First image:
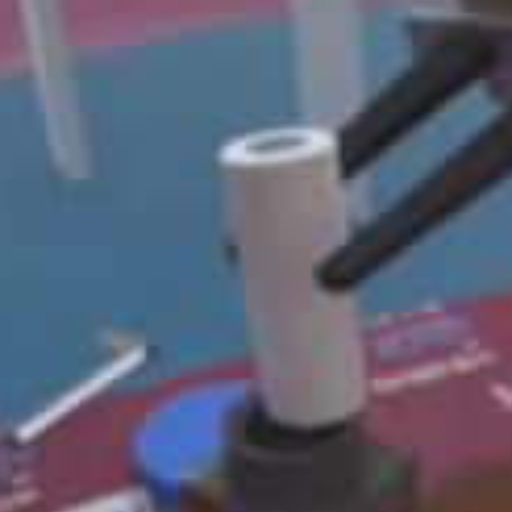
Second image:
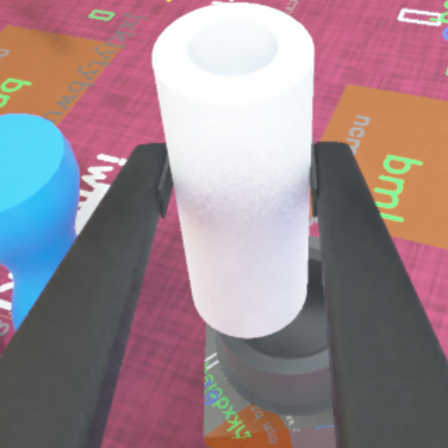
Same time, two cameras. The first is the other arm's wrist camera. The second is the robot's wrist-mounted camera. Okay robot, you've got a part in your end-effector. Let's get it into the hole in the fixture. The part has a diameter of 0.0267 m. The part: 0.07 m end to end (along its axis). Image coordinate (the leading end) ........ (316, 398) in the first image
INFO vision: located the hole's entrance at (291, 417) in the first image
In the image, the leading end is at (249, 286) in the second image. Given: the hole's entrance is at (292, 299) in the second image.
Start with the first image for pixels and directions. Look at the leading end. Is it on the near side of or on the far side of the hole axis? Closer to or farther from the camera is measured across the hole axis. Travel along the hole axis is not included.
Near side

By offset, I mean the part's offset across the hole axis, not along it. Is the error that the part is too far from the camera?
No

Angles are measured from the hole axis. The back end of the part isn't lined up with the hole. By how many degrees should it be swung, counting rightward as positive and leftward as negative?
+3°

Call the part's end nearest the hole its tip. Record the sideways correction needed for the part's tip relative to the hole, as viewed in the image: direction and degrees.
Left, 3°

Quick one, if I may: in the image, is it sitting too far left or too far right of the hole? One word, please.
right

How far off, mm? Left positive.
-7.4 mm

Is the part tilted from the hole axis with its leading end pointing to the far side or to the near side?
Near side
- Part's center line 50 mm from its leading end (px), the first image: (288, 223)
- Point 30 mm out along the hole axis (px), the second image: (280, 222)
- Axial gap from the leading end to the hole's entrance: 9.4 mm
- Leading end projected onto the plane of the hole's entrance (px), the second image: (254, 308)
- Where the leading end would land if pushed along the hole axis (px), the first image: (319, 427)
